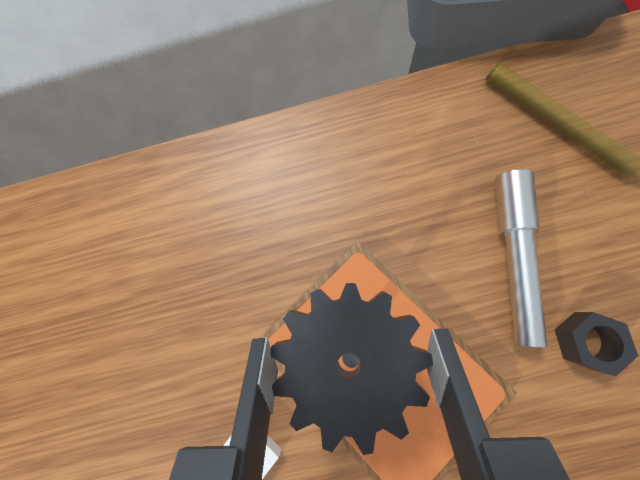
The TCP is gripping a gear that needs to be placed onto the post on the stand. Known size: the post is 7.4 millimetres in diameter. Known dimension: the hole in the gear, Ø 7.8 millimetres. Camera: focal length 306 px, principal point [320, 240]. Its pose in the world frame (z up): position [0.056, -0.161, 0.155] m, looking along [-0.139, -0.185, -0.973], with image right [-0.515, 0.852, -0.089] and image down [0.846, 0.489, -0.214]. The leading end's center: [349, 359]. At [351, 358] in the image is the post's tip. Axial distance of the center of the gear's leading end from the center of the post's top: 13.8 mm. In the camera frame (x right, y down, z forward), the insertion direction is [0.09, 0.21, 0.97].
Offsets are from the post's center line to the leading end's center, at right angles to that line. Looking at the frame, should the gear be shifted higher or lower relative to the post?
Lower
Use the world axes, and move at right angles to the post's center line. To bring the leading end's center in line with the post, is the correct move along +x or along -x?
+x
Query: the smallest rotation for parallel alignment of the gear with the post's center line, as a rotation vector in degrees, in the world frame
[1, -3, 0]
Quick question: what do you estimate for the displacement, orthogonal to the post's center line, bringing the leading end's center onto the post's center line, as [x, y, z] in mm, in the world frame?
[0.8, 1.6, 0.0]
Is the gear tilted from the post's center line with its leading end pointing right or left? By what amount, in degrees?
right, 0.2°
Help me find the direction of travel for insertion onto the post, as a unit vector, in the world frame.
[0.00, 0.00, -1.00]
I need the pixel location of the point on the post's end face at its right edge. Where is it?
[360, 358]
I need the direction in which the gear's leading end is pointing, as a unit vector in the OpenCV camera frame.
[0.09, 0.16, 0.98]
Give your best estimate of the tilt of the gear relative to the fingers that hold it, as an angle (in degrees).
46.9°
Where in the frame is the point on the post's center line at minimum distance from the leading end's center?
[351, 364]
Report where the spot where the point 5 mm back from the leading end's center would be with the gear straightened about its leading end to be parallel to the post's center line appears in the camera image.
[349, 362]
